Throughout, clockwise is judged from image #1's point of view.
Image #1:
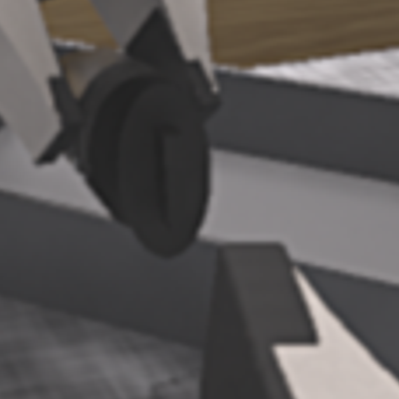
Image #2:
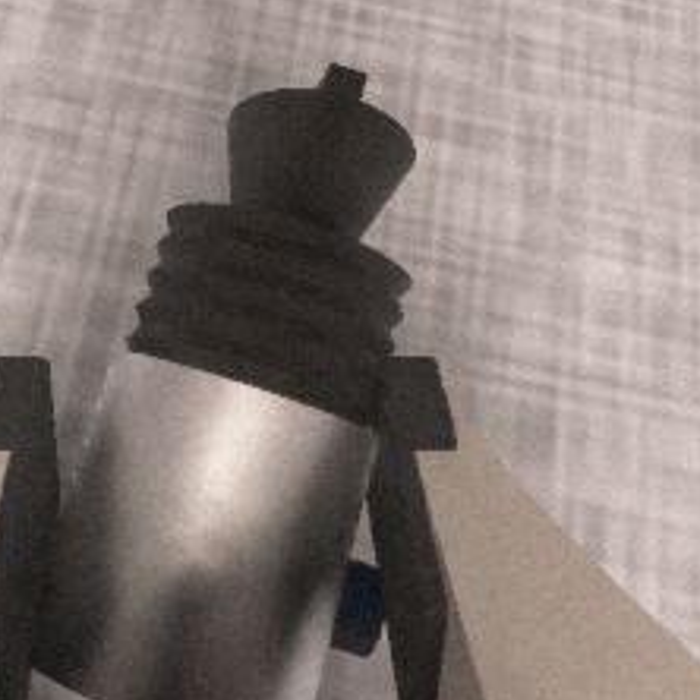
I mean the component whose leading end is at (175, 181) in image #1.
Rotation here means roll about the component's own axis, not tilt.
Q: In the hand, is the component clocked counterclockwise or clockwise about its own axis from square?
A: counterclockwise
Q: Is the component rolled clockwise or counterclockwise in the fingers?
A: counterclockwise
